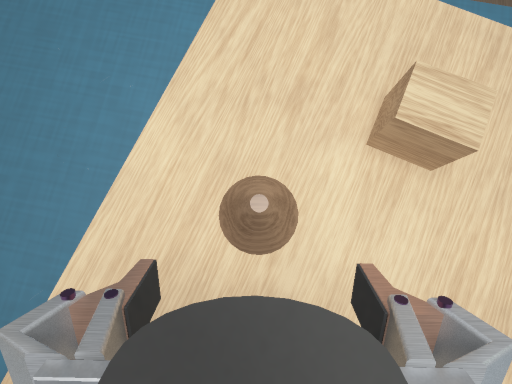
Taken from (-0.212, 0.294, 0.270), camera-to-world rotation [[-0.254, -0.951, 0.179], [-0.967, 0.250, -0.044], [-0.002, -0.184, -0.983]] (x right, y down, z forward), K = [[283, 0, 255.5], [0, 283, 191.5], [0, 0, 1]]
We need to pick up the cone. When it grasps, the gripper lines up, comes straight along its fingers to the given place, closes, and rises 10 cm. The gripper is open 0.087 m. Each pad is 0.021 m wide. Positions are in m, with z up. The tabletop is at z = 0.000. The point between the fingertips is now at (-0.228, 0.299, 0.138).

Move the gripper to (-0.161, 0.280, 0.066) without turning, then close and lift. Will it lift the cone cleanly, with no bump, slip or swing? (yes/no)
no

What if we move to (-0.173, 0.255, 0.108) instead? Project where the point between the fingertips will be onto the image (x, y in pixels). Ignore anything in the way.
(303, 162)

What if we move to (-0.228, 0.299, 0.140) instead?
(256, 281)

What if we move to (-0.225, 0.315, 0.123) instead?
(223, 280)

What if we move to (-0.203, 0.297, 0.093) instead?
(248, 231)

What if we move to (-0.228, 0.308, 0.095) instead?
(240, 276)

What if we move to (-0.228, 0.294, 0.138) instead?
(265, 278)

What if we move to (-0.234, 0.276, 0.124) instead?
(304, 279)
